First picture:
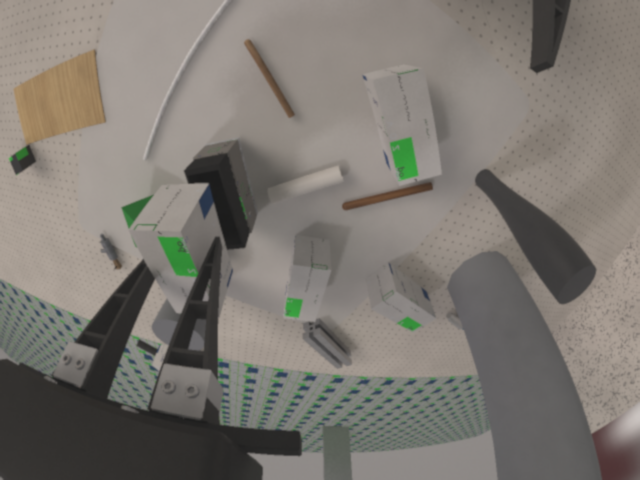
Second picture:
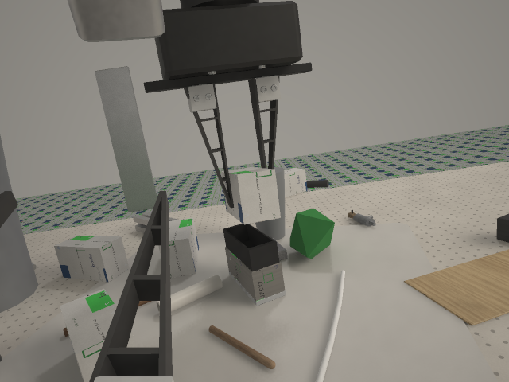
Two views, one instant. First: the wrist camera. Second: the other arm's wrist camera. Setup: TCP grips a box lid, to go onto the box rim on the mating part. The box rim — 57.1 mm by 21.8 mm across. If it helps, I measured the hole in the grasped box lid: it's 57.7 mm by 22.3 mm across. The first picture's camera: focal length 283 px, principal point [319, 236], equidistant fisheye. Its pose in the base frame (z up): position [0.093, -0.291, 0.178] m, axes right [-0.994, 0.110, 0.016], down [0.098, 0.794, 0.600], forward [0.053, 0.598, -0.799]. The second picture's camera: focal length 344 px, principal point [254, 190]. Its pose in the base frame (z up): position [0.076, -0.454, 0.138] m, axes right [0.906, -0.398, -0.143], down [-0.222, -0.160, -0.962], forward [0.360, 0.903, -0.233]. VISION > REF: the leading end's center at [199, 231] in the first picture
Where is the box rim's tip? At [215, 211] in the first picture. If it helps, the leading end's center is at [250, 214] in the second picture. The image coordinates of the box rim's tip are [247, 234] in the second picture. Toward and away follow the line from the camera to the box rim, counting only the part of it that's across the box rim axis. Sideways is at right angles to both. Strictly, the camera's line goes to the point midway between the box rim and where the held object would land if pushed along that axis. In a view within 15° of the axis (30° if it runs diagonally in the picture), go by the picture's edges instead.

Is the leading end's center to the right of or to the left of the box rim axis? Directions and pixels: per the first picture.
Left
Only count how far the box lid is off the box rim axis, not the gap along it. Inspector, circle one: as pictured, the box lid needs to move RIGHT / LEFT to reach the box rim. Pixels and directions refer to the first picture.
Right
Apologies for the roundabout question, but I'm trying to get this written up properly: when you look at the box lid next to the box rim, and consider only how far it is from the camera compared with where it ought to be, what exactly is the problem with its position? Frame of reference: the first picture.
It's too far from the camera
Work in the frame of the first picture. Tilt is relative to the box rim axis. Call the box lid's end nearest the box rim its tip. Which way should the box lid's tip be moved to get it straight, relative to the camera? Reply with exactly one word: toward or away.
away
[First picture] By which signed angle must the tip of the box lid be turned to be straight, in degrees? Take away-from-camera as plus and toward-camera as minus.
+6°
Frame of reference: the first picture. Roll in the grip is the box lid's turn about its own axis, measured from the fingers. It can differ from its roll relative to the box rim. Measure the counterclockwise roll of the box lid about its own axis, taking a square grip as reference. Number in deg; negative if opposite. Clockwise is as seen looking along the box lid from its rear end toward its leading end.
0
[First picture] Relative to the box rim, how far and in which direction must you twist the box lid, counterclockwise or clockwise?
Twist it 7° counterclockwise.
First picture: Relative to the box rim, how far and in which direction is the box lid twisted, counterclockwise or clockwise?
It's twisted 7° clockwise.
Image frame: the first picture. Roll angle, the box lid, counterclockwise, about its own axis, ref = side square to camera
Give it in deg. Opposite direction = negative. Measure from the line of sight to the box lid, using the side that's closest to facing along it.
35
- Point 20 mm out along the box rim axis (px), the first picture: [205, 232]
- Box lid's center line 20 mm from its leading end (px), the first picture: [187, 257]
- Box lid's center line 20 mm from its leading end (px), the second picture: [247, 189]
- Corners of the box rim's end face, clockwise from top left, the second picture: [222, 228], [246, 222], [276, 241], [248, 250]
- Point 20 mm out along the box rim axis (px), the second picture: [243, 210]
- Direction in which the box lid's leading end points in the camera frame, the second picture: [0.13, 0.98, 0.13]
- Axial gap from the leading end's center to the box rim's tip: 14.3 mm
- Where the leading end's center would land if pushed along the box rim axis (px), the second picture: [253, 231]
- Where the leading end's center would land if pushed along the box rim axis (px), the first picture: [207, 217]
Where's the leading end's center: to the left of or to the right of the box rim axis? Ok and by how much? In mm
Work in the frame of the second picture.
5.0 mm right
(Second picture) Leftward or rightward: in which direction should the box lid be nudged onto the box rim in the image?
Leftward
